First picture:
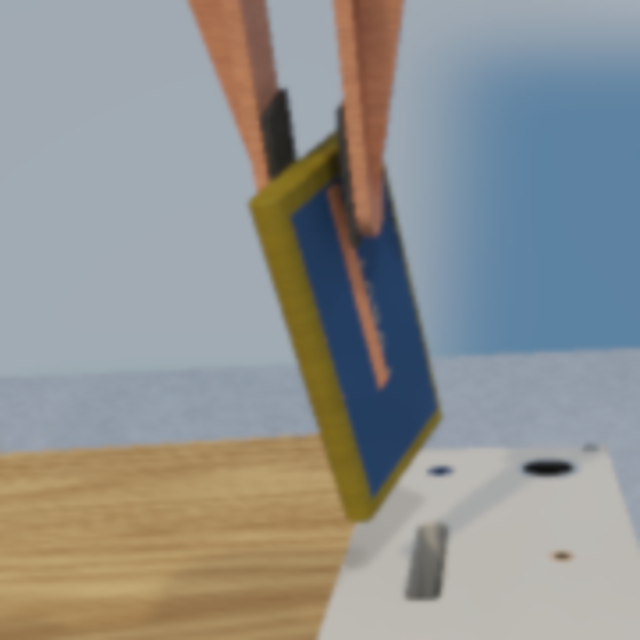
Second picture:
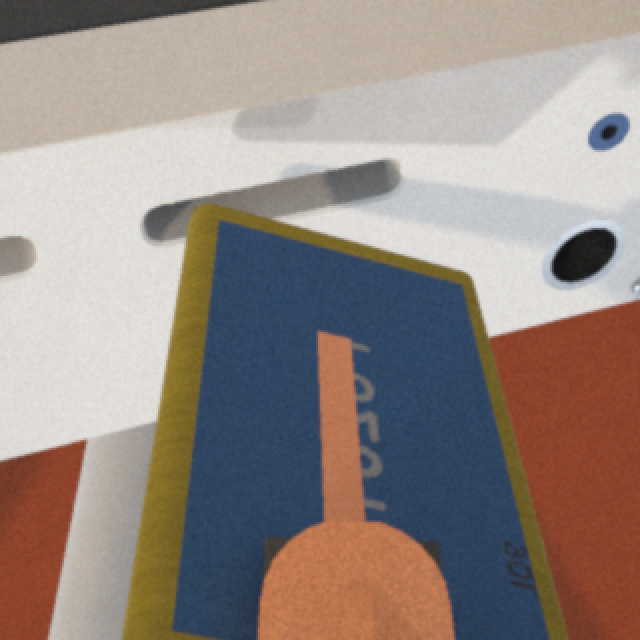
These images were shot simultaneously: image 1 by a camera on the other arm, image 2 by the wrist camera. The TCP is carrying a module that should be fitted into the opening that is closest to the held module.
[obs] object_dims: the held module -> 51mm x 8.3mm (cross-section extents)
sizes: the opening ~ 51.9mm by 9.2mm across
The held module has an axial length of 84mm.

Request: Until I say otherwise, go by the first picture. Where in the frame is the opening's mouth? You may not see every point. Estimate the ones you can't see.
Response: x=427, y=557
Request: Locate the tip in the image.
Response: x=397, y=466
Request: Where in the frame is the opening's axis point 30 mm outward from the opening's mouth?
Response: x=422, y=453
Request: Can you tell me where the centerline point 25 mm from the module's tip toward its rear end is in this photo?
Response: x=375, y=386
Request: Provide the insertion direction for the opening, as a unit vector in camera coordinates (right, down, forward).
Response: [0.08, 0.92, 0.38]
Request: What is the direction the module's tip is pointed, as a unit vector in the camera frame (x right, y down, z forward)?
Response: [0.26, 0.78, 0.57]
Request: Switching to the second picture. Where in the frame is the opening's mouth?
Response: x=277, y=202
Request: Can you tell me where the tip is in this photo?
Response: x=334, y=255
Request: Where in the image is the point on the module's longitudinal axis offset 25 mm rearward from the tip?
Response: x=340, y=350
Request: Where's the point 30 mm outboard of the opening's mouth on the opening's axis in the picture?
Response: x=322, y=308
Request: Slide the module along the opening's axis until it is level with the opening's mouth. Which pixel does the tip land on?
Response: x=294, y=168
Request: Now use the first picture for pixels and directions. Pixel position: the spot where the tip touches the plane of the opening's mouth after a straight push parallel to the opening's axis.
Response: x=402, y=552
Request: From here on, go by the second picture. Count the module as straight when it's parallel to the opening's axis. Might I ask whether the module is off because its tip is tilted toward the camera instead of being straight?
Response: No
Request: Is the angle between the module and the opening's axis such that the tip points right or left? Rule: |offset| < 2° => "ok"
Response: right
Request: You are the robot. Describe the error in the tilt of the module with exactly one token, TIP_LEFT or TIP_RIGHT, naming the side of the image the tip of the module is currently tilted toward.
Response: TIP_RIGHT
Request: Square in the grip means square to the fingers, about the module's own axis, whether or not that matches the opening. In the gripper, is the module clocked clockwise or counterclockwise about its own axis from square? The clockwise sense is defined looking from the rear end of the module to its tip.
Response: clockwise
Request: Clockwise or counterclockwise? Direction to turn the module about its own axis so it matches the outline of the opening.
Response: counterclockwise
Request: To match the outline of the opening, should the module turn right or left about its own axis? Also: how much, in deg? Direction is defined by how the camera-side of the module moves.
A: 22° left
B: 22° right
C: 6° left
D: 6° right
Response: A
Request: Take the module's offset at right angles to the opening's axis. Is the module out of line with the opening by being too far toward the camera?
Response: Yes
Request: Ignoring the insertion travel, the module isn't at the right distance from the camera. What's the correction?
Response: Move it farther from the camera.
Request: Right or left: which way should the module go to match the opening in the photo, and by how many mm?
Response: Left, 5.6 mm
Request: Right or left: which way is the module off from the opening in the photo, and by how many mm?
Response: Right, 5.6 mm
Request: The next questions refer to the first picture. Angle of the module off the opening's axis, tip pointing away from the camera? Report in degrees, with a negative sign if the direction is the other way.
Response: +14
